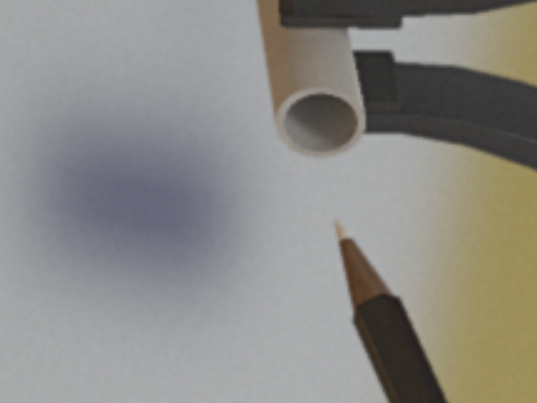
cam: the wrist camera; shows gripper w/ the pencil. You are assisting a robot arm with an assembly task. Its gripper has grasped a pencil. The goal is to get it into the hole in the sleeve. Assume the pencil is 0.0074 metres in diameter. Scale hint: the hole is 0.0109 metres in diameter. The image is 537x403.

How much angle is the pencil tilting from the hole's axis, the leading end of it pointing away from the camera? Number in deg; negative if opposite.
-13
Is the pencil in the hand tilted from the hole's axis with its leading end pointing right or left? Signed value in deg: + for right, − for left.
-13
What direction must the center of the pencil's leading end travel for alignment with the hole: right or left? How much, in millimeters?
Right, 0.3 mm
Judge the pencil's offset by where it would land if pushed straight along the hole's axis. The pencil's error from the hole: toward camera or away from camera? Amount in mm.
Toward camera, 4.6 mm.
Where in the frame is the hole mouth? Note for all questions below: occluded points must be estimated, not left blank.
[321, 123]
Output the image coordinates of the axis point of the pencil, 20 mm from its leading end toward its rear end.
[391, 344]
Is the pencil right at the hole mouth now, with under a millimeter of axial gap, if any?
No
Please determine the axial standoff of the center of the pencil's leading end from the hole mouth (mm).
23.8 mm
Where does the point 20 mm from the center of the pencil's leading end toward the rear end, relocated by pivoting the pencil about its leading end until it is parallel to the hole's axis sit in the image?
[356, 334]
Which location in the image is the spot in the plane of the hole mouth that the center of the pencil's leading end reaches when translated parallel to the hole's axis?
[314, 98]
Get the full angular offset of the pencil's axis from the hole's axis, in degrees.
18 degrees
